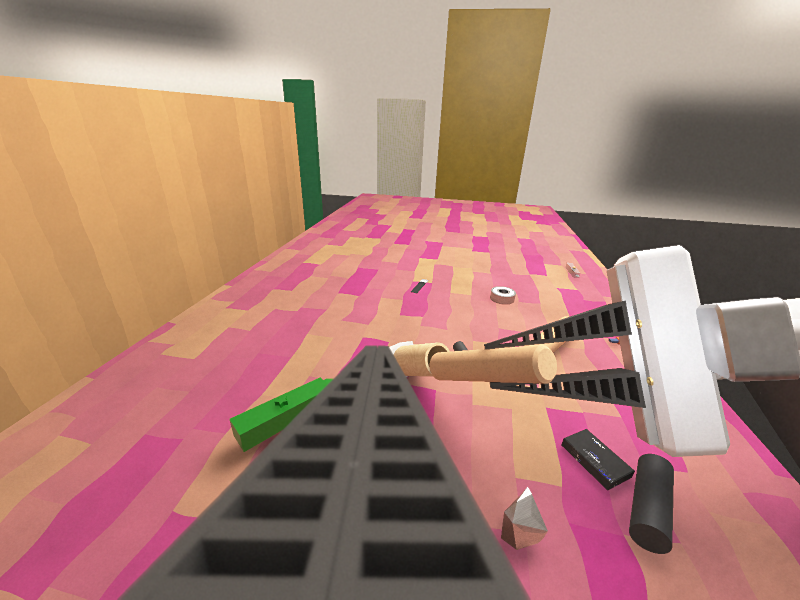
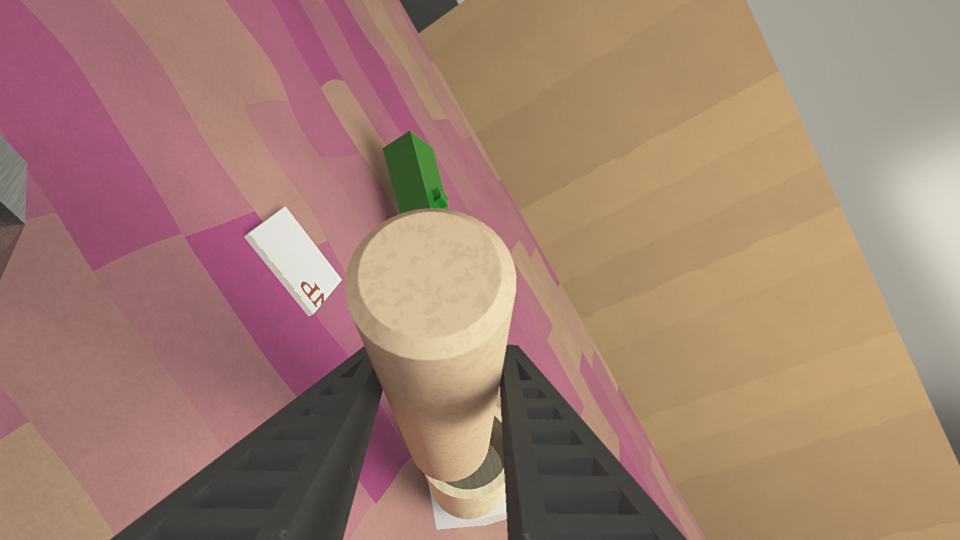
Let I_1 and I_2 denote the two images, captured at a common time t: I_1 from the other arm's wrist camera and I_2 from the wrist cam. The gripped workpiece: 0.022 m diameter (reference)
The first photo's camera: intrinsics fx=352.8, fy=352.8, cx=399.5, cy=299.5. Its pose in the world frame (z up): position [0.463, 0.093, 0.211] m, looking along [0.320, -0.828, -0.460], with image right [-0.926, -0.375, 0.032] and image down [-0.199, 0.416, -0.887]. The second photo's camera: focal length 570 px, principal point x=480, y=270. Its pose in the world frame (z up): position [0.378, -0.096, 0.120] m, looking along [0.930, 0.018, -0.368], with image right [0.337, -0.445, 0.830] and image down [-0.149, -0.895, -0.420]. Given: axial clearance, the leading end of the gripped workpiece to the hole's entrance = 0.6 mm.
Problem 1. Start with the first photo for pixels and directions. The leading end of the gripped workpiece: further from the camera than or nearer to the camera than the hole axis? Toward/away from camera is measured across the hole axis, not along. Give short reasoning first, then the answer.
The first photo: tip at x=438, y=366, hole at x=438, y=359
The second photo: tip at x=449, y=440, hole at x=468, y=446
Let g be the gap along the axis, d the offset away from the first photo's camera, and s the offset downward in the first photo
s ≈ 5.3 mm
In the first photo it looks -0.2 mm out along the axis: 0.63 g + 0.78 d - 0.01 s = -0.2
In the second photo it looks 1.5 mm out along the axis: 0.21 g - 0.97 d + 0.15 s = 1.5
Solving: g = 0.5 mm, d = -0.6 mm
=> nearer
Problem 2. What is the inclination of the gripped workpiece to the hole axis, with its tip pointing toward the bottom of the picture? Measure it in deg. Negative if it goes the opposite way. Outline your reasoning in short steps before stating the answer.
Tip at x=438, y=366
50 mm back along its center line: x=485, y=365
If it were straight, that would be at x=484, y=366
The difference has a component of 0.7 px toward the top of the picture
At about 1.48 px/mm, that's 0.7 / 1.48 = 0.5 mm
Its rear end leans asin(0.5 / 50) = 1° that way, so its tip points toward the bottom of the picture
=> +1
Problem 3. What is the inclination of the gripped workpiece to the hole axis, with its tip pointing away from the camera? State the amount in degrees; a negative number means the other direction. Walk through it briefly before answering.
Tip at x=438, y=366
50 mm back along its center line: x=485, y=365
If it were straight, that would be at x=484, y=366
The difference has a component of 0.6 px further from the camera
At about 1.04 px/mm, that's 0.6 / 1.04 = 0.6 mm
Its rear end leans asin(0.6 / 50) = 1° that way, so its tip points nearer to the camera
=> -1
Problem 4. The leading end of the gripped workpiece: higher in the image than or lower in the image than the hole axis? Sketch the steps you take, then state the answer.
Tip at x=438, y=366, hole at x=438, y=359
Gap along the axis ≈ 0.6 mm
Pushed straight in, it lands at x=438, y=366
Its miss has a component of 6.7 px toward the bottom of the picture
Scale that way ≈ 1.26 px/mm
Offset = 6.7 / 1.26 = 5.3 mm
=> lower
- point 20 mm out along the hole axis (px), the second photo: x=467, y=428
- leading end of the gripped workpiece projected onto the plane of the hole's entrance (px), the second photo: x=449, y=441
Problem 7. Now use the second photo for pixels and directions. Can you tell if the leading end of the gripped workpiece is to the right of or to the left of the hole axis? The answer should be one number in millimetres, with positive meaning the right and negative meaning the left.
-5.2
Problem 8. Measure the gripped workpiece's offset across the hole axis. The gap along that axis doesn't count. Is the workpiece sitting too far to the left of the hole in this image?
Yes
